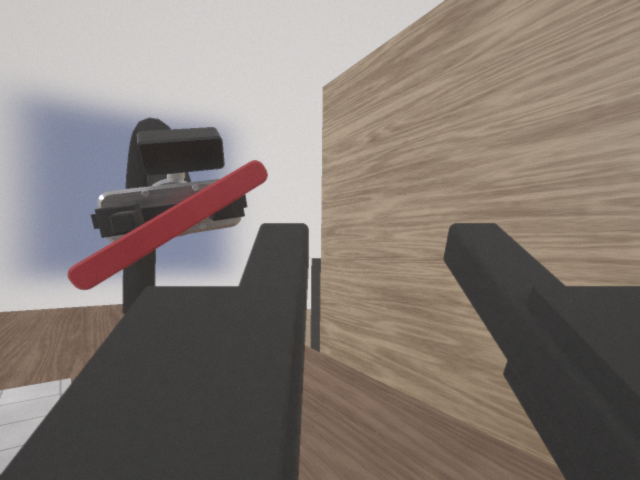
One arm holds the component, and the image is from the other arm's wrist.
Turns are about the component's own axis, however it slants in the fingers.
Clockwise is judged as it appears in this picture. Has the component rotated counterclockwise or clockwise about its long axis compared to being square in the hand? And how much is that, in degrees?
Counterclockwise, 23°
